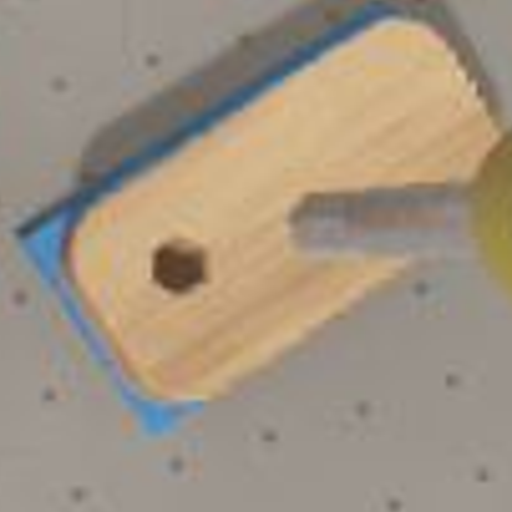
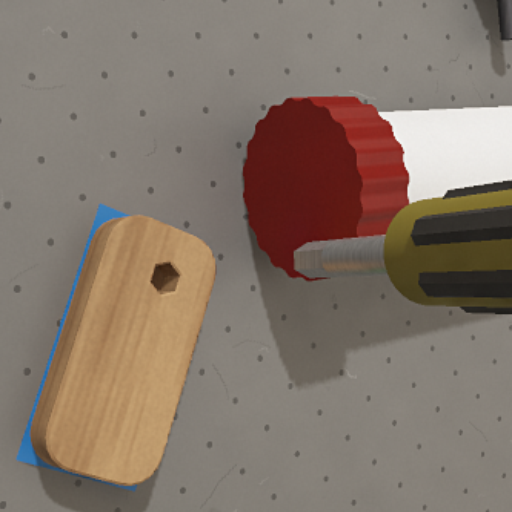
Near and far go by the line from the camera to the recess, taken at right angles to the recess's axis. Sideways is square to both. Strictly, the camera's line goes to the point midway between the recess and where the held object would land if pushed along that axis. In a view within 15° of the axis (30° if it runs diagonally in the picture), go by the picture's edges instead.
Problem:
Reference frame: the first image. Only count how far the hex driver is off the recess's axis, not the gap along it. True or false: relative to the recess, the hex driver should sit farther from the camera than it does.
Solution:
True
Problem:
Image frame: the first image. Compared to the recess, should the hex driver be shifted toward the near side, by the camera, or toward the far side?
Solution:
Toward the far side, 1 mm.
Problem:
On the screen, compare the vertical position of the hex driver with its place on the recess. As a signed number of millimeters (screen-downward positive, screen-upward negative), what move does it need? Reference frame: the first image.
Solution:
-1 mm
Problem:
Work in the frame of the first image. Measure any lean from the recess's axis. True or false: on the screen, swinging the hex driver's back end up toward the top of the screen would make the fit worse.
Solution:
False
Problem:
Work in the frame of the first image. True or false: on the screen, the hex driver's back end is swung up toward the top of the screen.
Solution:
False
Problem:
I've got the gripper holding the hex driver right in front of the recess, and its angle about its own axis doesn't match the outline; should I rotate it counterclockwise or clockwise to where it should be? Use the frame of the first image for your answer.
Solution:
Rotate it 21° clockwise.
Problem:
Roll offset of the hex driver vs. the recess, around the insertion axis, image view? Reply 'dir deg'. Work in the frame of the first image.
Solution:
ccw 21
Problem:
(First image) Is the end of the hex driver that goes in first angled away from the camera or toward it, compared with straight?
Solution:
toward
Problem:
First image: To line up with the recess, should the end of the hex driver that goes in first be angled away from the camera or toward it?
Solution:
away
